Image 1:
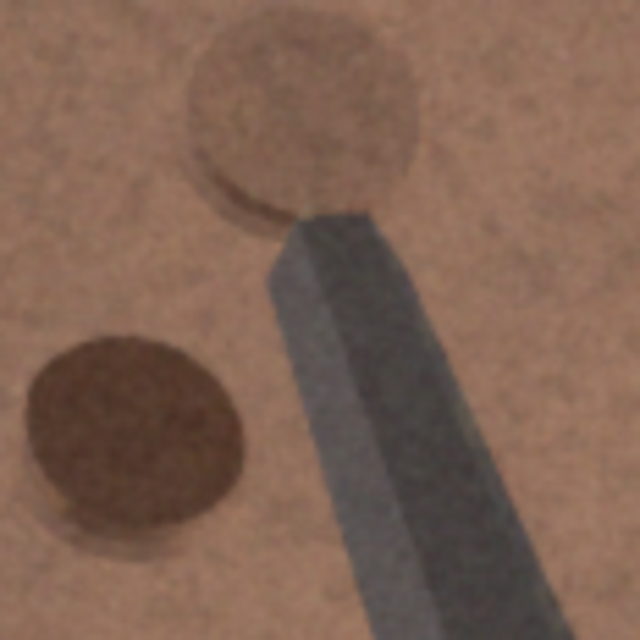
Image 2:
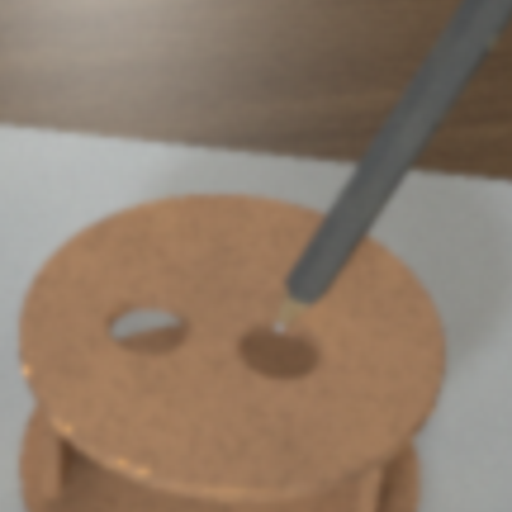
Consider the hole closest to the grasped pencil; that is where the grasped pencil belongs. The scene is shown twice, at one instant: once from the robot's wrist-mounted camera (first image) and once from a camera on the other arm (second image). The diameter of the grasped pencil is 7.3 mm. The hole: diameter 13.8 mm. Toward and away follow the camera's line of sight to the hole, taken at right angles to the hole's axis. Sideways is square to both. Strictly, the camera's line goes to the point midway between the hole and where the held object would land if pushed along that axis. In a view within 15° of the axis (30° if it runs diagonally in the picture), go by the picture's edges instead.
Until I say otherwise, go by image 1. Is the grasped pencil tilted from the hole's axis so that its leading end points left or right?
Left

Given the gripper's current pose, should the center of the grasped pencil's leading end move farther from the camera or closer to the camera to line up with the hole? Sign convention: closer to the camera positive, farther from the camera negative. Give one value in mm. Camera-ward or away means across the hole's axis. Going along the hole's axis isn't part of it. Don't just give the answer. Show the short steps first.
Image 1: leading end at (310, 208), hole at (299, 124)
Image 2: leading end at (276, 331), hole at (281, 349)
Let g be the gap along the axis, d the offset away from image 1's camera, and s the offset to the right in image 1
s ≈ 2.8 mm
In image 1 it looks 3.9 mm out along the axis: 0.44 g + 0.9 d - 0.01 s = 3.9
In image 2 it looks 3.0 mm out along the axis: 0.72 g + 0.05 d - 0.69 s = 3.0
Solving: g = 6.8 mm, d = 1.1 mm
Answer: 1.1

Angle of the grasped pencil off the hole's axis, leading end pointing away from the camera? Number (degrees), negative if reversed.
17

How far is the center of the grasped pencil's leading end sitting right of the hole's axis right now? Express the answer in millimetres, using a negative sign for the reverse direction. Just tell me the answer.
2.8

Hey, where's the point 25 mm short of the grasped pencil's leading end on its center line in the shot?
(356, 328)

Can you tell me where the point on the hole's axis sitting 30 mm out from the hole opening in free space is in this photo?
(172, 358)

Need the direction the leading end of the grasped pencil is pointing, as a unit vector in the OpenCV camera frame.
[-0.27, -0.11, 0.96]

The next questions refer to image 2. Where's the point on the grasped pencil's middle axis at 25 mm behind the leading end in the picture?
(327, 253)

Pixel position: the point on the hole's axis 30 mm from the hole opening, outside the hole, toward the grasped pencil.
(296, 220)

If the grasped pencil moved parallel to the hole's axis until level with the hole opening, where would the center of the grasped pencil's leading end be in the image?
(273, 359)

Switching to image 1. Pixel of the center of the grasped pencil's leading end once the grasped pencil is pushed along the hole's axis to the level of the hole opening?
(335, 160)
